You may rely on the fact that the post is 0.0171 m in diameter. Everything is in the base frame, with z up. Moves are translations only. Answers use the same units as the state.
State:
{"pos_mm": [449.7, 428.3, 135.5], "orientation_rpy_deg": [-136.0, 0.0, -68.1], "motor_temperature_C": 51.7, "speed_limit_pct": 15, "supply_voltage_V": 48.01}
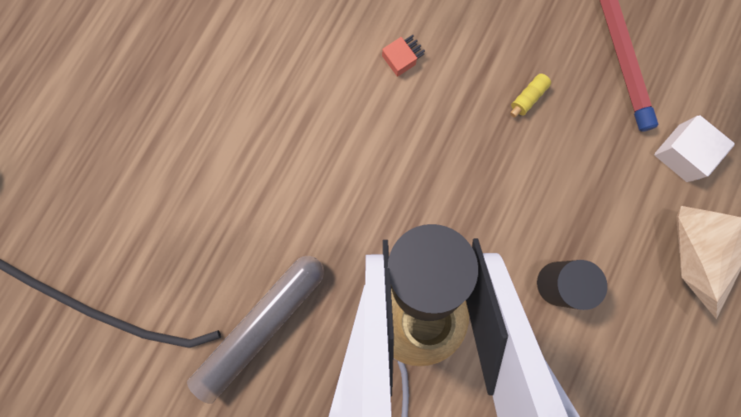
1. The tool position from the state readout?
[449.7, 428.3, 135.5]
